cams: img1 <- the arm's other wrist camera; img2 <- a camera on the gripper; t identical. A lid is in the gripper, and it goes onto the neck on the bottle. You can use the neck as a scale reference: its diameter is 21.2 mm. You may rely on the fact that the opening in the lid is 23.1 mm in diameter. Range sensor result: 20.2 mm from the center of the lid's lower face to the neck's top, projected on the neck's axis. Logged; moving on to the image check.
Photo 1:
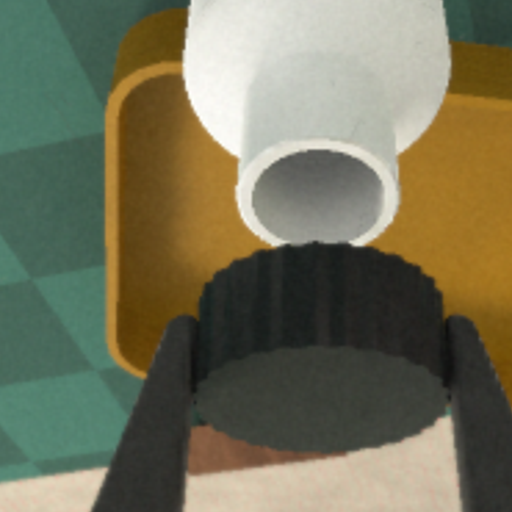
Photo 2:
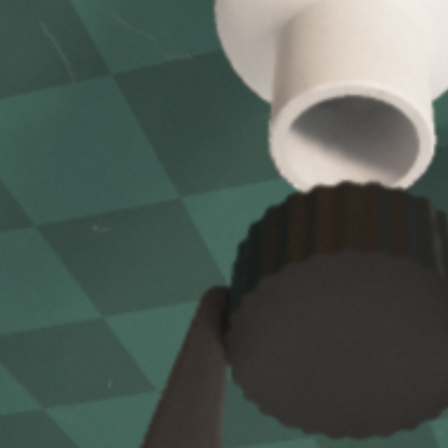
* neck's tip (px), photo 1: [318, 201]
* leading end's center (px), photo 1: [320, 309]
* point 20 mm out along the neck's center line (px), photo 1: [320, 319]
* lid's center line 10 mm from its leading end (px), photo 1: [321, 387]
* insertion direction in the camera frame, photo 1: [0.00, -0.76, 0.65]
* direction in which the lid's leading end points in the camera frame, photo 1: [0.01, -0.87, 0.49]
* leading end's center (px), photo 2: [352, 280]
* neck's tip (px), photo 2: [352, 147]
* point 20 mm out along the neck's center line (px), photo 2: [353, 268]
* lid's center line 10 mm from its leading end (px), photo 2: [354, 339]
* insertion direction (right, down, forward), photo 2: [0.00, -0.78, 0.63]
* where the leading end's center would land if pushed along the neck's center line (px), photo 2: [351, 159]
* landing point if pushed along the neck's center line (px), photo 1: [319, 189]
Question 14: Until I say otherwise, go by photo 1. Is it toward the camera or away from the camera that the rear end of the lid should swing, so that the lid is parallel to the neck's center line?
toward
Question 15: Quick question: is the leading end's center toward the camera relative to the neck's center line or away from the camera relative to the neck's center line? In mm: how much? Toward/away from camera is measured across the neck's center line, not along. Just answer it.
2.0 mm toward
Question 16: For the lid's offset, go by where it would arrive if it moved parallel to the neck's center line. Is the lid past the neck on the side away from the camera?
No
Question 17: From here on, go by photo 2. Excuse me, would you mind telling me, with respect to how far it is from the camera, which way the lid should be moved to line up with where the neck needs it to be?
Nearer the camera
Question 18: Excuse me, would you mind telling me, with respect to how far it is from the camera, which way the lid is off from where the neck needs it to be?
Too far from the camera
